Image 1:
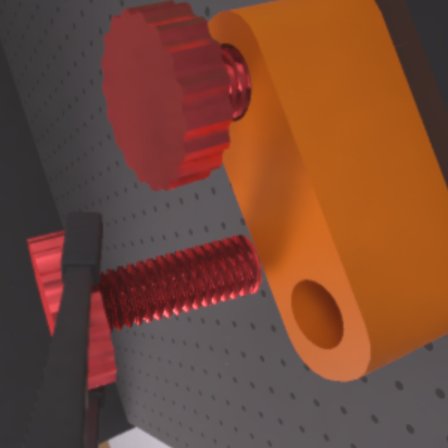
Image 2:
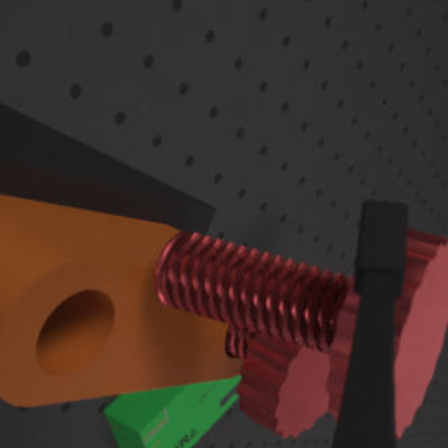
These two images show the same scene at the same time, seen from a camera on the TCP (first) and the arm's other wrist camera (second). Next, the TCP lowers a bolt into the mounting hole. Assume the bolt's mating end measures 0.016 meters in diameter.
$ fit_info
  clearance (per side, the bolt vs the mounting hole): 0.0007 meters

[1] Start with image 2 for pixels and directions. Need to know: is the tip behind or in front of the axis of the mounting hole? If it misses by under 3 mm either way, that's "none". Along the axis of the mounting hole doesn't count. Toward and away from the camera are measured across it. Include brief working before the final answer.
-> Image 2: tip at (176, 268), mounting hole at (77, 332)
Image 1: tip at (248, 263), mounting hole at (316, 314)
Let g be the gap along the axis, d the offset away from image 2's camera, and s the offset downward in image 2
s ≈ -19.6 mm
In image 2 it looks 8.0 mm out along the axis: 0.8 g + 0.6 d + 0.05 s = 8.0
In image 1 it looks -18.9 mm across the axis (down is positive): -0.89 d + 0.45 s = -18.9
Solving: g = 2.7 mm, d = 11.3 mm
So: Behind
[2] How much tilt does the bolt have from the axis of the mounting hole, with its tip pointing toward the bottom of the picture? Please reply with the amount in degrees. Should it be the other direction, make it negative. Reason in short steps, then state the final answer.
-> Tip at (176, 268)
50 mm back along its center line: (412, 336)
If it were straight, that would be at (390, 380)
The difference has a component of 50.2 px toward the top of the picture
At about 5.44 px/mm, that's 50.2 / 5.44 = 9.2 mm
Its back end leans asin(9.2 / 50) = 11° that way, so its tip points toward the bottom of the picture
So: +11
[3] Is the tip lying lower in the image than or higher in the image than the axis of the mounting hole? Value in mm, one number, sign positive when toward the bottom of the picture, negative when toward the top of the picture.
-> -19.6
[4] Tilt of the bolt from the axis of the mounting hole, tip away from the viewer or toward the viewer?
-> Toward
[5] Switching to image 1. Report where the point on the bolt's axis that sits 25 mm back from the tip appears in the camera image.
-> (156, 288)
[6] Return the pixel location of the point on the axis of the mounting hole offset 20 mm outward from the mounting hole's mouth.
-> (246, 345)
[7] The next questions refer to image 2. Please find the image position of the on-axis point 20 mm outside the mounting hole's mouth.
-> (162, 382)
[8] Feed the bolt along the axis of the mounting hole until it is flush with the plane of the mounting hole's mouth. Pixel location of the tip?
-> (165, 262)
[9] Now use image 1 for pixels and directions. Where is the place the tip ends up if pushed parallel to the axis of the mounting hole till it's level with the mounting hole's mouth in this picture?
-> (256, 259)
